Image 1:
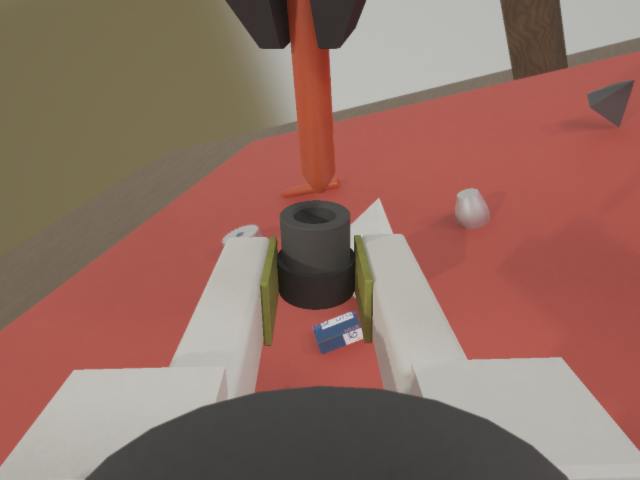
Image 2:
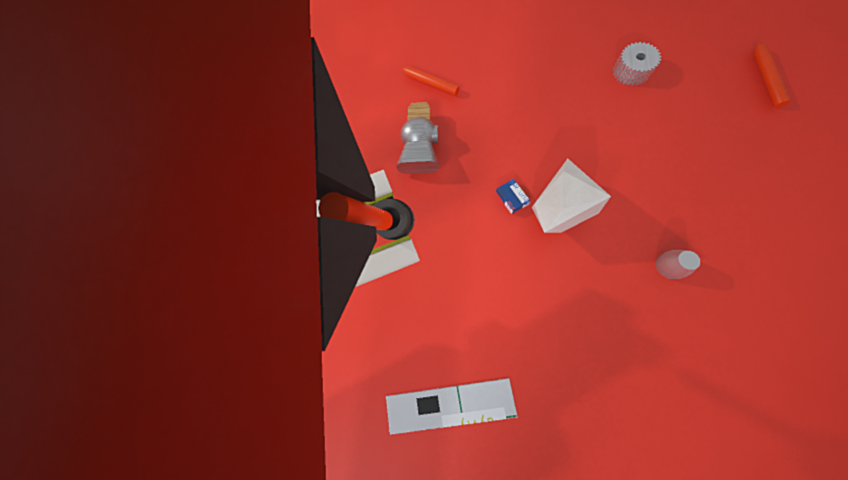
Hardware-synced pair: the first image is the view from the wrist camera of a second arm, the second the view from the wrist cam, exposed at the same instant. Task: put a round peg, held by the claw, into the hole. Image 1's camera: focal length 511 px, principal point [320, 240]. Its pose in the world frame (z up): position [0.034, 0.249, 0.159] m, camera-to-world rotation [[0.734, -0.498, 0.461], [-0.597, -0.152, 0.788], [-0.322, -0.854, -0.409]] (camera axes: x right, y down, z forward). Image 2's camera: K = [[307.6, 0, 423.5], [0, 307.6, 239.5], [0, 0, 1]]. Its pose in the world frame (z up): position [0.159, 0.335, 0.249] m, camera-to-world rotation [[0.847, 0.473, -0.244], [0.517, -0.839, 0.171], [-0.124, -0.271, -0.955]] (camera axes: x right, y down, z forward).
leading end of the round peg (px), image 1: [319, 191]
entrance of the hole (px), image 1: [315, 213]
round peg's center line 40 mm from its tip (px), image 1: [308, 30]
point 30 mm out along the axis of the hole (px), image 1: [312, 102]
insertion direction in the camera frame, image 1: [0.02, 0.89, 0.46]
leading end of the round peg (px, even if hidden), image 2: [385, 221]
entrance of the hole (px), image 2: [388, 218]
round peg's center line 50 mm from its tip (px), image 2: [348, 212]
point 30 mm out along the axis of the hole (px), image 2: [376, 215]
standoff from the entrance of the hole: 6.8 mm
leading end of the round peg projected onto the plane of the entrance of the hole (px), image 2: [388, 221]
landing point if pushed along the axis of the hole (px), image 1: [320, 214]
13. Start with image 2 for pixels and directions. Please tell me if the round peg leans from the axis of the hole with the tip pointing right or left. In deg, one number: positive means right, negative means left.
4
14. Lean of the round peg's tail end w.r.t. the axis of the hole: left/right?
left
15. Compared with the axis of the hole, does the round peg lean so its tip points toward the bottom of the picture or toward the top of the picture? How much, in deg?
down, 1°
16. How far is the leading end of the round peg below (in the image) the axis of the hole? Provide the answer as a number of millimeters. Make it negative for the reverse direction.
1.6
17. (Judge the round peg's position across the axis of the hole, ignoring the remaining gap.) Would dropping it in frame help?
No
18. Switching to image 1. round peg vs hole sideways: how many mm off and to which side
1.5 mm, right
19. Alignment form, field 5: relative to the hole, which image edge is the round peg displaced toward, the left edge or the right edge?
Right edge
